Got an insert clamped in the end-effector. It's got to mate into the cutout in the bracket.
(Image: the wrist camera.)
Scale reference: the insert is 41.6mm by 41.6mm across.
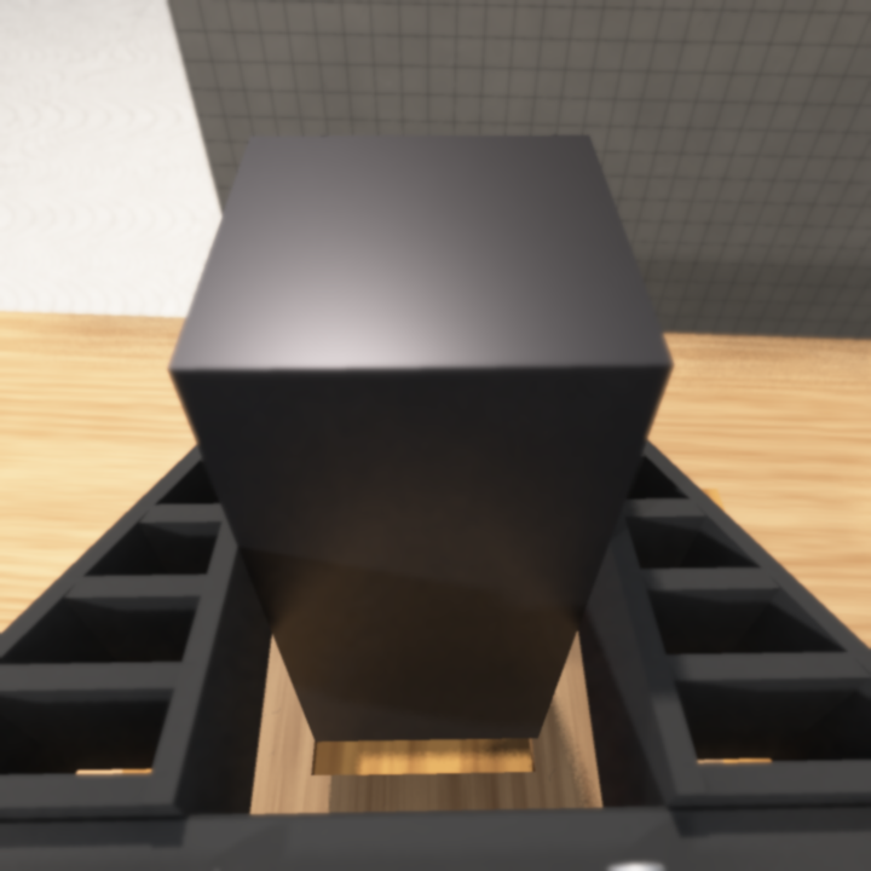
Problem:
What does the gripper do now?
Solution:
It's lined up and straight, so guide it straight in.
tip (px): [425, 634]
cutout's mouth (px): [422, 664]
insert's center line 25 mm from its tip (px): [425, 573]
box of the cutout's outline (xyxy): [311, 573, 535, 775]
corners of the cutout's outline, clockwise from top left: [330, 575], [514, 573], [535, 771], [311, 775]
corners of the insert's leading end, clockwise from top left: [333, 549], [516, 547], [538, 738], [315, 741]
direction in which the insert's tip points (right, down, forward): [-0.01, 0.66, 0.75]
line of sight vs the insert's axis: 25°
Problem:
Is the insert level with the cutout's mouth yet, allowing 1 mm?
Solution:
no
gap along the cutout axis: 13.0 mm
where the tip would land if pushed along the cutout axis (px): [426, 660]
